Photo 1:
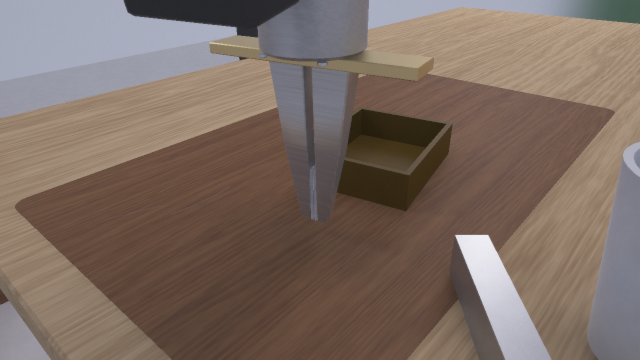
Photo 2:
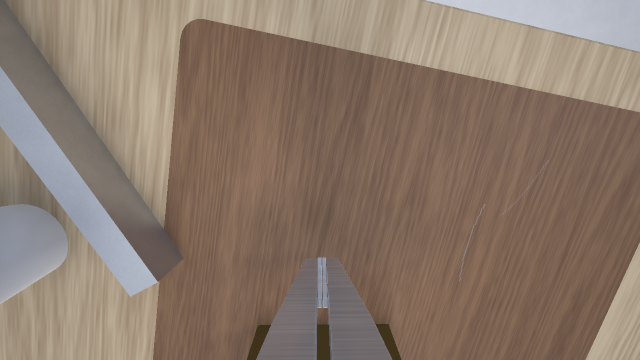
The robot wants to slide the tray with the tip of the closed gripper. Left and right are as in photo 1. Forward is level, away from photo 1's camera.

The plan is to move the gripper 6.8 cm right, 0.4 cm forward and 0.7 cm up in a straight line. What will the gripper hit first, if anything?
Nothing
